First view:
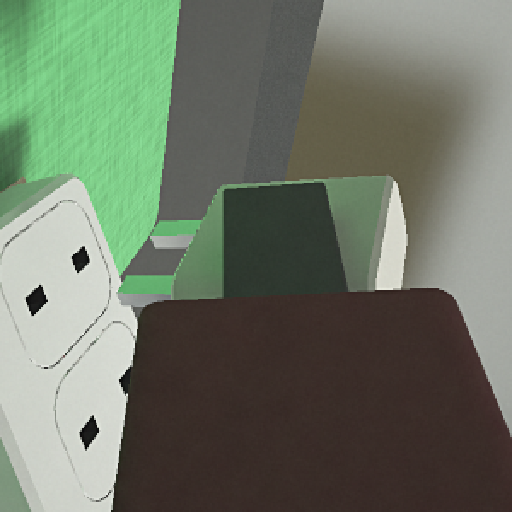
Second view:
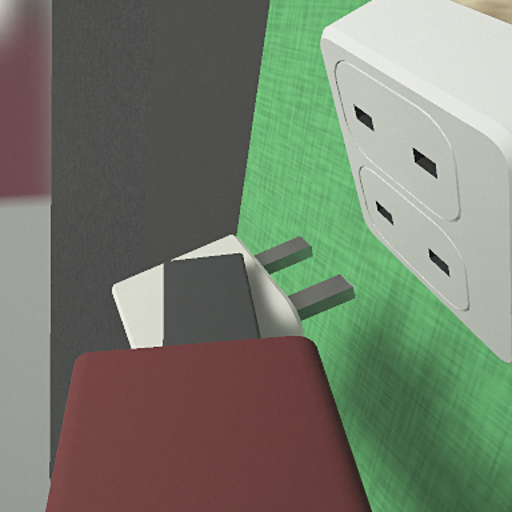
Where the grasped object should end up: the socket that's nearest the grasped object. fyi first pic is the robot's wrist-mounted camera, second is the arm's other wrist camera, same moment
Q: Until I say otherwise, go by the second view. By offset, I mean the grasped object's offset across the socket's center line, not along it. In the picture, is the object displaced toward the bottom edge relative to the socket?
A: No
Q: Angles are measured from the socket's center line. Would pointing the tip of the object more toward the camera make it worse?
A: No
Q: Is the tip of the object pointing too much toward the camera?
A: No
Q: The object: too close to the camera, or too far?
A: Too far
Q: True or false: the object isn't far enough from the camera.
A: False
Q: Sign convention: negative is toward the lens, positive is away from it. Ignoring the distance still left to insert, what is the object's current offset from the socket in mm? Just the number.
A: 2.3
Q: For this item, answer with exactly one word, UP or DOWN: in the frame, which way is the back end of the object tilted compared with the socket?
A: UP
